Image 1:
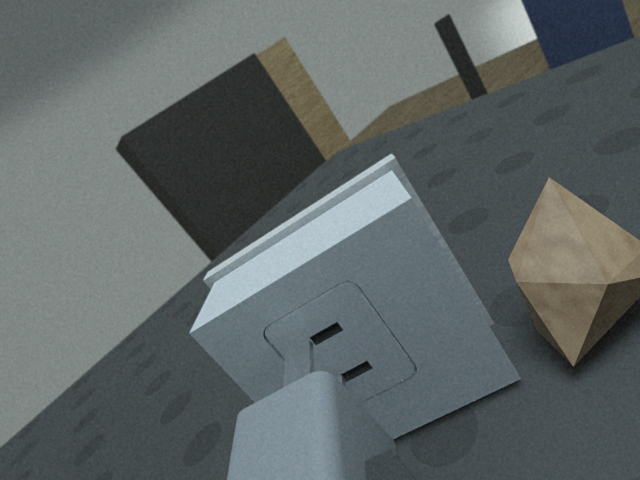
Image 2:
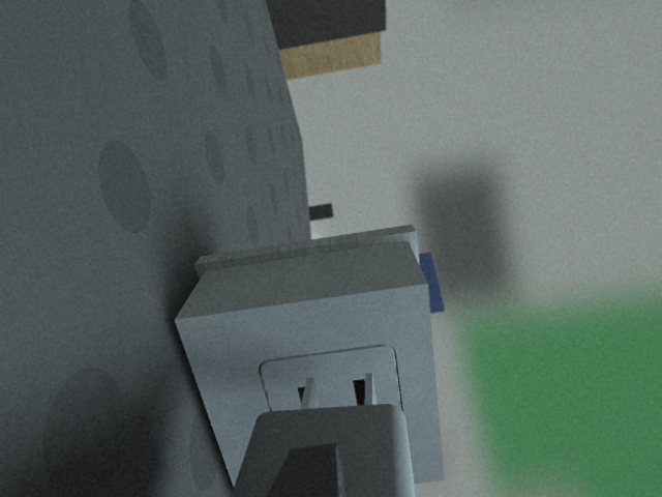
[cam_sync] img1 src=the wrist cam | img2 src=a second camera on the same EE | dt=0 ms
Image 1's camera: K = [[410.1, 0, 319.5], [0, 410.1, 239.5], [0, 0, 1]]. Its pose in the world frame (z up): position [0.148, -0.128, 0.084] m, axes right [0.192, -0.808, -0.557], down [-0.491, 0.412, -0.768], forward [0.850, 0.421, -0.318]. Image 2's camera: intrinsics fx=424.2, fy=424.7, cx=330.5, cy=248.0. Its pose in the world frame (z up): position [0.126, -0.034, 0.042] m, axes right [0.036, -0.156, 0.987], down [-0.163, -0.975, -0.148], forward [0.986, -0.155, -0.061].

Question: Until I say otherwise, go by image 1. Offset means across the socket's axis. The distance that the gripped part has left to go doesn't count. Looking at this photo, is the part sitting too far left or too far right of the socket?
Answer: It's sitting too far left.

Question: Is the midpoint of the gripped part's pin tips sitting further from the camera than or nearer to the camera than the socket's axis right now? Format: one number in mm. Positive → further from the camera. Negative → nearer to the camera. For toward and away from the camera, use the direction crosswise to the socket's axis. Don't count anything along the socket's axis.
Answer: 0.5

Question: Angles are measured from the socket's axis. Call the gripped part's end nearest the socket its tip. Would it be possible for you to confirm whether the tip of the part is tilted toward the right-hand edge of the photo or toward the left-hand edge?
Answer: It is tilted toward the left-hand edge.

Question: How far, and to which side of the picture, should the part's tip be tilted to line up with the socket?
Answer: 2° to the right

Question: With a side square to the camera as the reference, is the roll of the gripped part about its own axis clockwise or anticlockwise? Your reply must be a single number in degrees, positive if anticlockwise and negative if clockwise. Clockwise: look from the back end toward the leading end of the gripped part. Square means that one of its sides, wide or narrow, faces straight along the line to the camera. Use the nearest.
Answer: 33

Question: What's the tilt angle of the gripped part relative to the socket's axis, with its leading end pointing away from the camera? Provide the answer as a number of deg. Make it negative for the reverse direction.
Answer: -5

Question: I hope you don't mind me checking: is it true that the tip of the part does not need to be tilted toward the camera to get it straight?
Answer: Yes
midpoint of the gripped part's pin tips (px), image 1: (315, 364)
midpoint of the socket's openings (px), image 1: (341, 353)
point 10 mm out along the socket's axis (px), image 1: (344, 384)
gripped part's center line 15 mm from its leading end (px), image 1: (318, 422)
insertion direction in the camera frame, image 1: [0.00, -0.38, 0.92]
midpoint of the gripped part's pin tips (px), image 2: (341, 385)
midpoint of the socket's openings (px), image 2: (333, 396)
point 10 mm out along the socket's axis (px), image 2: (333, 430)
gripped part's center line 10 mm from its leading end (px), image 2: (338, 420)
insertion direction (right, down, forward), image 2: [0.00, -0.38, 0.92]
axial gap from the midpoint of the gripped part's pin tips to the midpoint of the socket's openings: 3.2 mm
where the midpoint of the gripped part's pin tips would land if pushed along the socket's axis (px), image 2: (341, 376)
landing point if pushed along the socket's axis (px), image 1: (315, 355)

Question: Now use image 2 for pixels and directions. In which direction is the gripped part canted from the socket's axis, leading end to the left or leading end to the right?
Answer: right

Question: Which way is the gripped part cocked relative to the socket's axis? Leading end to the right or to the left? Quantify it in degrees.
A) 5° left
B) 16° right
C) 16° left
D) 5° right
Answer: D
